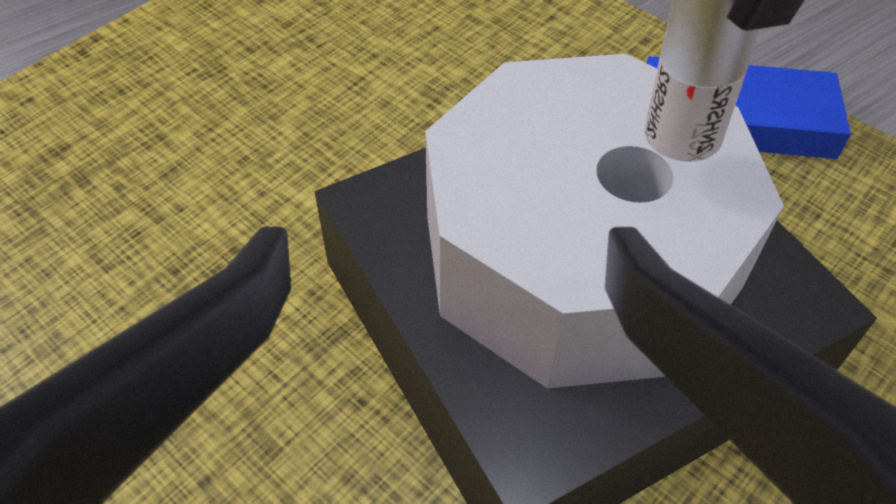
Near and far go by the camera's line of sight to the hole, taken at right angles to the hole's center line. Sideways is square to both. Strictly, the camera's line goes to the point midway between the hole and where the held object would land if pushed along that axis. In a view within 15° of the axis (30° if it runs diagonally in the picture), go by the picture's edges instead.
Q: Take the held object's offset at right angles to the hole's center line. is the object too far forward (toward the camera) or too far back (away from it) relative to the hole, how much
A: too far back, 6.5 mm
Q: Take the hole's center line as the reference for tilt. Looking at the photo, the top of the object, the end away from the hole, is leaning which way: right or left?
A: left
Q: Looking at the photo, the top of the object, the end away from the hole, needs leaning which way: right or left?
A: right
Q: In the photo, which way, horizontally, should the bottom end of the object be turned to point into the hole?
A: Left
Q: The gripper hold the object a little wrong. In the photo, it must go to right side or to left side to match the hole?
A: Left side
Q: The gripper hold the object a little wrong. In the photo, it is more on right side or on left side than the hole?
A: Right side
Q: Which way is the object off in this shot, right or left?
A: It's off to the right.
